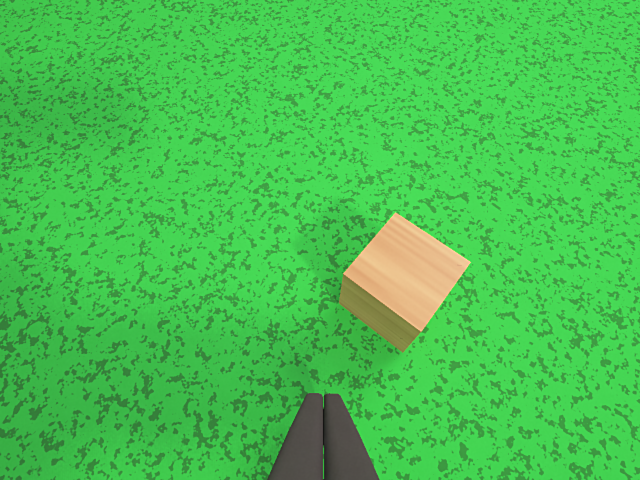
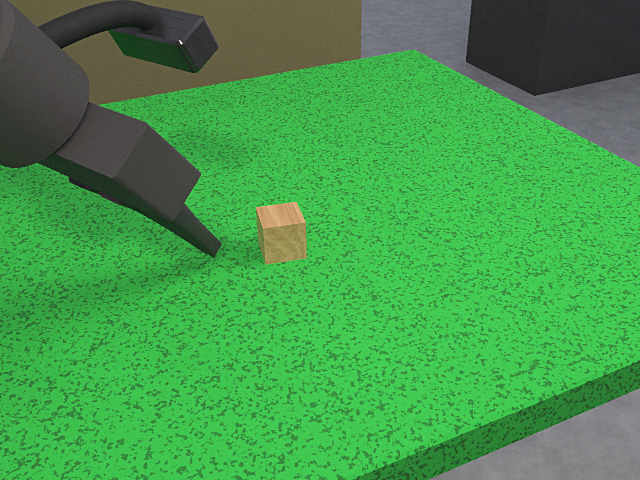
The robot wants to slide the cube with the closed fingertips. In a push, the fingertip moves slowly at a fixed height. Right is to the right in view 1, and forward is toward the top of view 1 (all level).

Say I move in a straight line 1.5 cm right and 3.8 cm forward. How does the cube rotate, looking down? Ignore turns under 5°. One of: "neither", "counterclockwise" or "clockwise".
clockwise
